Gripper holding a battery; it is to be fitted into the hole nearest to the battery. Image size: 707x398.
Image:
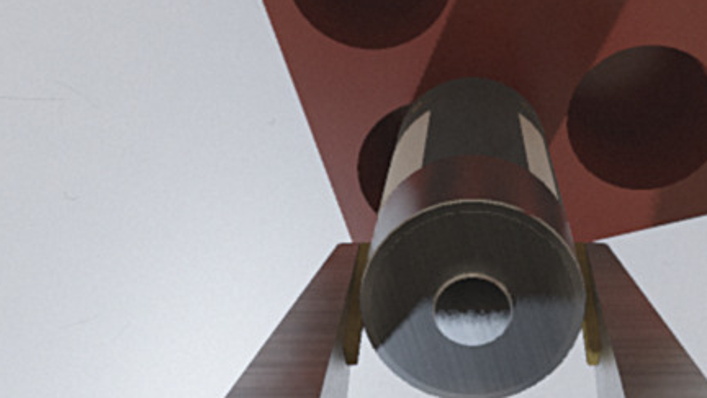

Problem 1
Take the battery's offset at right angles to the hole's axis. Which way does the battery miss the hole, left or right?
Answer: right
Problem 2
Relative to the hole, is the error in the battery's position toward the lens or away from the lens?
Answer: Toward the lens
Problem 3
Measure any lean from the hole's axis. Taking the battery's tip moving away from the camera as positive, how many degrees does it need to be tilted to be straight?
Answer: -5.5°
